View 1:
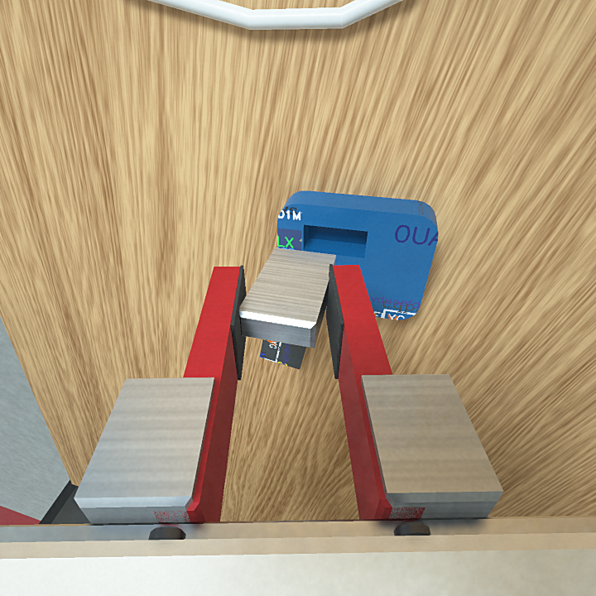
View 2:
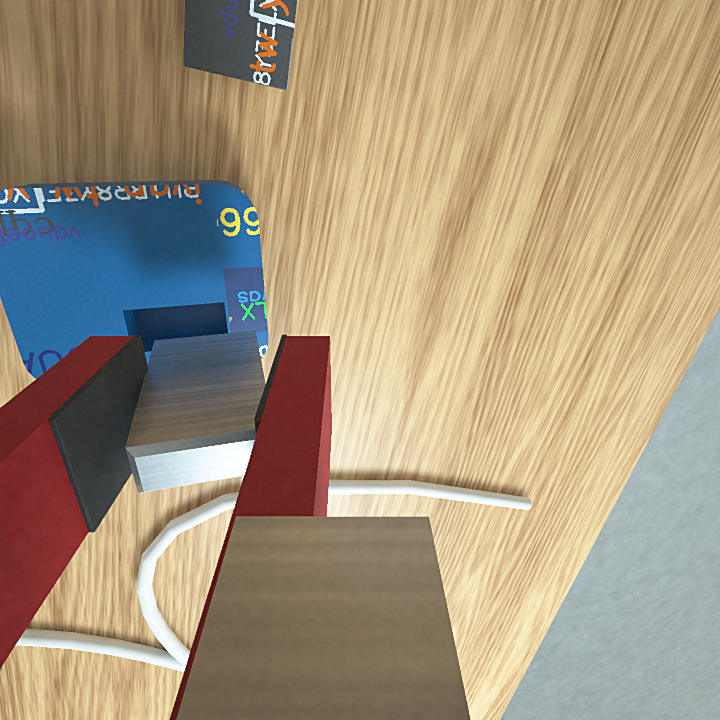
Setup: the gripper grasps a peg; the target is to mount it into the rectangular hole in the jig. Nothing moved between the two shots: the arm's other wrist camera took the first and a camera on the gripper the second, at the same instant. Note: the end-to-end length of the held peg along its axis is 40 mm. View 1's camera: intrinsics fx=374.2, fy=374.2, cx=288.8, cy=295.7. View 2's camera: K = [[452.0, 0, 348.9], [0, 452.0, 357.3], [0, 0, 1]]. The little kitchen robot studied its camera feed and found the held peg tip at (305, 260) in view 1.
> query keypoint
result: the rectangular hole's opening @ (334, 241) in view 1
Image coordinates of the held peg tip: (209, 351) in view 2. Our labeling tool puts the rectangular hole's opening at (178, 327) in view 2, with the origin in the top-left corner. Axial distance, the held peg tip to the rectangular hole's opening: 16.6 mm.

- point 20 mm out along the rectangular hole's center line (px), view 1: (325, 269)
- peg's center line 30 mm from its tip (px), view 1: (284, 310)
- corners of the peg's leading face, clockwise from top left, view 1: (278, 249), (333, 255), (331, 272), (279, 265)
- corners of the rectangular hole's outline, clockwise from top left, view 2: (122, 310), (224, 302), (229, 343), (132, 353)
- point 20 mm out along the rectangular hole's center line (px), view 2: (171, 360)
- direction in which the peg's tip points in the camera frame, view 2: [-0.25, -0.46, 0.85]
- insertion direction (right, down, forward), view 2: [-0.25, -0.42, 0.87]
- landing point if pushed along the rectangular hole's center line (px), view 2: (210, 325)
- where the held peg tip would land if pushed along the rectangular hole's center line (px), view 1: (314, 238)

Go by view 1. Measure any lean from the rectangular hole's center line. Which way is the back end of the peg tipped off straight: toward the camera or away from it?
The back end is tipped toward the camera.

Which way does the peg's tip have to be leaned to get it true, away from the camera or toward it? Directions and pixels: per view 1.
Toward

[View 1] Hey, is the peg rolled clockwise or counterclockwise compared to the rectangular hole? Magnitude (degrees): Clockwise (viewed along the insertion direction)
0 degrees

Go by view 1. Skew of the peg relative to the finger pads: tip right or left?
right

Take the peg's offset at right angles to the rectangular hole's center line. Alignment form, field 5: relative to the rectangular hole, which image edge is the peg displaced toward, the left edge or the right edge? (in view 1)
Left edge

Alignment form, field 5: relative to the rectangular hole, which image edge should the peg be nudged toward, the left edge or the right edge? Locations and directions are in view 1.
Right edge
